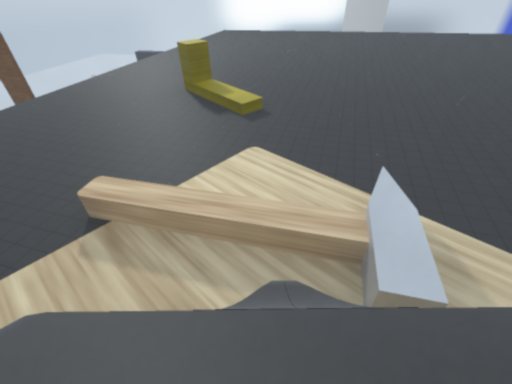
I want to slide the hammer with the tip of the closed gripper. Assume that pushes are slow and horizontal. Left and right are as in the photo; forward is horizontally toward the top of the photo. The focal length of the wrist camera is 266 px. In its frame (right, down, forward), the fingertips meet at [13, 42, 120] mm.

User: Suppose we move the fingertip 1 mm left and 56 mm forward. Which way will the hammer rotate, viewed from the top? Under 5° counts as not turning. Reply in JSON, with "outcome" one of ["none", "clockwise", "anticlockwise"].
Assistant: {"outcome": "clockwise"}

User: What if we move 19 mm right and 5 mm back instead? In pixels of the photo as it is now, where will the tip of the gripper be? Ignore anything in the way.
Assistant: [328, 293]

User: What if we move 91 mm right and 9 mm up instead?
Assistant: [496, 269]

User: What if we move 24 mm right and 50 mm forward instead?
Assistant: [317, 209]

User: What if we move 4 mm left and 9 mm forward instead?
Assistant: [273, 268]
